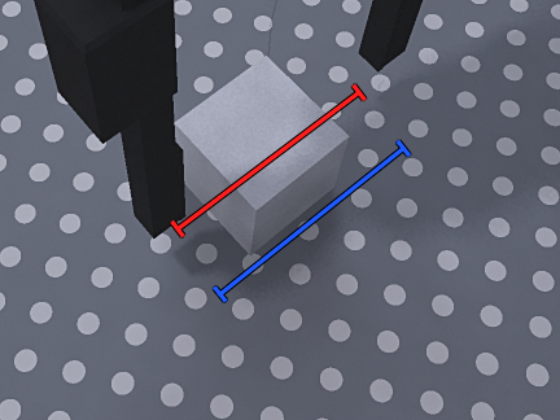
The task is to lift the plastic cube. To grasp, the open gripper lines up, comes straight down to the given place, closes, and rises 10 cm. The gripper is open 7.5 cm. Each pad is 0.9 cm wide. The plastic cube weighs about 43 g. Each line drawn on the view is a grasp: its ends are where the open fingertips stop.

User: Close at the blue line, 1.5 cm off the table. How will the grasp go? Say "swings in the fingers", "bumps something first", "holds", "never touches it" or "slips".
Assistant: never touches it
